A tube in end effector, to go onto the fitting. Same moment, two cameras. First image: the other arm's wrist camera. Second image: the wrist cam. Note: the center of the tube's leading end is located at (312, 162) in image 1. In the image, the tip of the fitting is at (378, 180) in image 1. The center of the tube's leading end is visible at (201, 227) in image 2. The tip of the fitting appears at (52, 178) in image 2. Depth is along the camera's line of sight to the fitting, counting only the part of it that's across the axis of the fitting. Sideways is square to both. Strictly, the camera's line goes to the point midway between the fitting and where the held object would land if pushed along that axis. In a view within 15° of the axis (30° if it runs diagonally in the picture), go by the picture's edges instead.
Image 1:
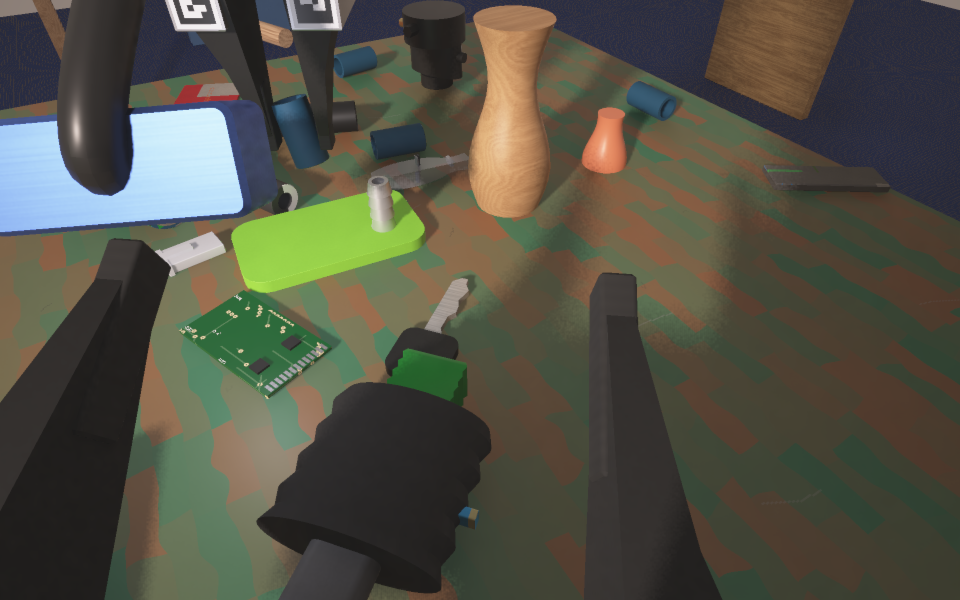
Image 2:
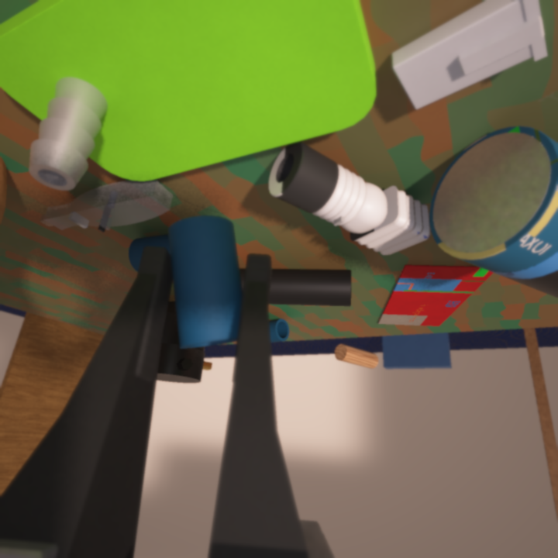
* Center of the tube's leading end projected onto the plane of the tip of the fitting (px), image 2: (202, 219)
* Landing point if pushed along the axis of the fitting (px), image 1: (313, 166)
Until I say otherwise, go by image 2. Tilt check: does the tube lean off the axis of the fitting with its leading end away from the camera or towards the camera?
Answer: Towards
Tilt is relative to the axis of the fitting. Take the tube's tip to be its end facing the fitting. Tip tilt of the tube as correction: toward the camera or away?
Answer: As correction, the tip should be tilted 3.8° away from the camera.
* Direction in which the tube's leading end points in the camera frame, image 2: [-0.15, -0.97, 0.20]
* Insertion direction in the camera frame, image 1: [0.00, 0.74, 0.67]
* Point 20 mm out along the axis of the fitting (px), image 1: (372, 136)
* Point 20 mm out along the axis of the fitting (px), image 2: (20, 265)
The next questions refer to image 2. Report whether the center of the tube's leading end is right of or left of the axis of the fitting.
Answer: Right
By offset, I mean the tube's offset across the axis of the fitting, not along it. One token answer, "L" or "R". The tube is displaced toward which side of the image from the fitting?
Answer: R
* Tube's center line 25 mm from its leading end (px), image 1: (290, 104)
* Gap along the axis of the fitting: 2 mm
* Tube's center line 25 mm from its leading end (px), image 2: (213, 333)
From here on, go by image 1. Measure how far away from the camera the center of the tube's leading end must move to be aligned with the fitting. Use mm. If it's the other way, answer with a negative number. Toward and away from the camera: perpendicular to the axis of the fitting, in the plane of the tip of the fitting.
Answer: -19
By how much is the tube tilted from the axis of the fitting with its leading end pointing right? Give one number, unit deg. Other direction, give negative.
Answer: +10.2
